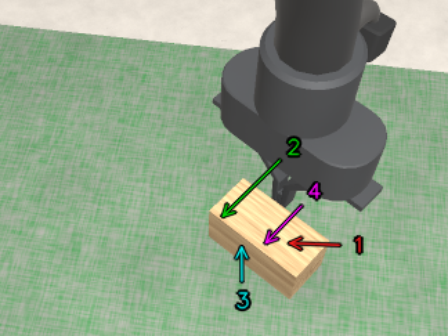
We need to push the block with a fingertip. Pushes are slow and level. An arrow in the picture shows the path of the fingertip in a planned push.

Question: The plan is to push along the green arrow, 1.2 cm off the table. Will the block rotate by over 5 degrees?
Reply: Yes
